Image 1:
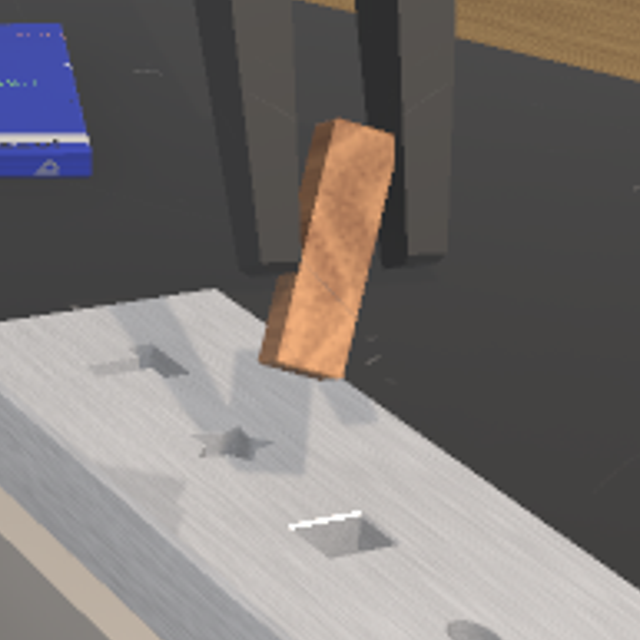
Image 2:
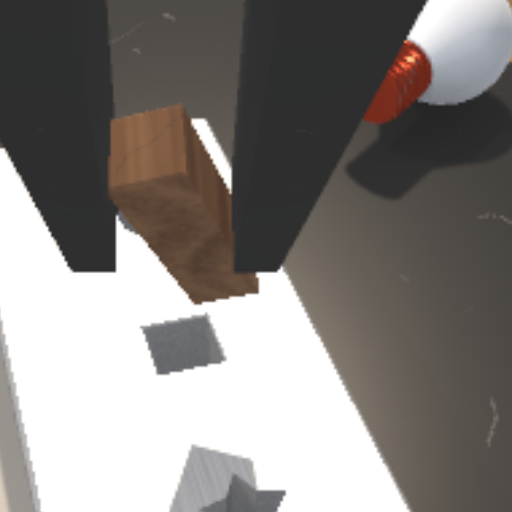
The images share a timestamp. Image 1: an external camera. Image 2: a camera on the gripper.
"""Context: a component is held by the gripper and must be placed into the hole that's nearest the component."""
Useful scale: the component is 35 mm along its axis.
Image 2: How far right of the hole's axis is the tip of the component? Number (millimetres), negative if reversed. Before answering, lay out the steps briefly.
Tip at [224, 269], hole at [183, 343]
Gap along the axis ≈ 22.0 mm
Pushed straight in, it lands at [220, 373]
Its miss has a component of 37.7 px right
Scale that way ≈ 6.2 px/mm
Offset = 37.7 / 6.2 = 6.1 mm
Final answer: 6.1
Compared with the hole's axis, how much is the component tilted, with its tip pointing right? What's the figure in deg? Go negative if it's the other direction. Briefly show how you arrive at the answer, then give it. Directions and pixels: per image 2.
Tip at [224, 269]
30 mm back along its center line: [157, 168]
If it were straight, that would be at [230, 90]
The difference has a component of 71.4 px left
At about 8.16 px/mm, that's 71.4 / 8.16 = 8.8 mm
Its rear end leans asin(8.8 / 30) = 17° that way, so its tip points right
Final answer: 17
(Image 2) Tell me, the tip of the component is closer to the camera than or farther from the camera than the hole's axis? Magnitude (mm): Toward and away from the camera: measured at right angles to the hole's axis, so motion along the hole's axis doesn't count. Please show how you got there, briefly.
Image 2: tip at [224, 269], hole at [183, 343]
Image 1: tip at [298, 372], hole at [345, 534]
Let g be the gap along the axis, d the offset away from image 2's camera, and s the offset to the right in image 2
s ≈ 6.1 mm
In image 2 it looks 10.7 mm out along the axis: 0.7 g + 0.71 d - 0.02 s = 10.7
In image 1 it looks 22.0 mm out along the axis: 0.91 g - 0.41 d - 0.1 s = 22.0
Solving: g = 22.0 mm, d = -6.4 mm
Final answer: Closer, 6.4 mm
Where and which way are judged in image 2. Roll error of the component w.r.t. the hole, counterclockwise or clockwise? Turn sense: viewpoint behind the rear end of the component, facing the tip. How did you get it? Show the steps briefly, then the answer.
Across its tip, its midline runs from [192, 275] to [257, 263]
Matched to the hole, that would run from [194, 283] to [255, 255]
So it's rolled about 15° clockwise
Final answer: Clockwise
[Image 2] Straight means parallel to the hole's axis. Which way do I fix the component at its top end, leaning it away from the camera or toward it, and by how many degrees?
Away from the camera, 24°
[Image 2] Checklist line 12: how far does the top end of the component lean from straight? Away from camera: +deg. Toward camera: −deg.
-24°
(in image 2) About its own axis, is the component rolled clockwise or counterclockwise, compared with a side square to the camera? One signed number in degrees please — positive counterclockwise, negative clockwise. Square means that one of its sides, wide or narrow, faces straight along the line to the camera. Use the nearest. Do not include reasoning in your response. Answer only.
-25
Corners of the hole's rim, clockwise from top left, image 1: [291, 526], [360, 512], [399, 543], [329, 557]
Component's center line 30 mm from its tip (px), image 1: [349, 165]
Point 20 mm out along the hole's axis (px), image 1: [351, 401]
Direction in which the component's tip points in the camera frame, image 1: [-0.24, 0.95, -0.19]
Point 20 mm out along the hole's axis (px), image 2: [183, 250]
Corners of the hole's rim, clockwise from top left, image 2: [142, 326], [206, 314], [225, 360], [159, 374]
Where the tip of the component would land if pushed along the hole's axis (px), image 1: [293, 517]
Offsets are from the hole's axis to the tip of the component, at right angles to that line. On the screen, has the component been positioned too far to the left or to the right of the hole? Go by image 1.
It has been positioned too far to the left.
